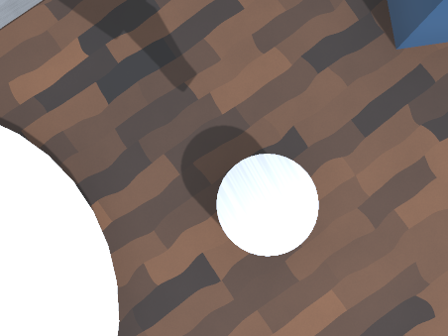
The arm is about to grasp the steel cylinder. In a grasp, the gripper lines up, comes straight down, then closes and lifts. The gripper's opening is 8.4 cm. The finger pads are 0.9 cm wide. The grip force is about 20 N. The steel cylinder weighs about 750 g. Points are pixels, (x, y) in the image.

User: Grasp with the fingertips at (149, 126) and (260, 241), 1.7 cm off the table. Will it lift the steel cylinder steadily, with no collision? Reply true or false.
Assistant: false
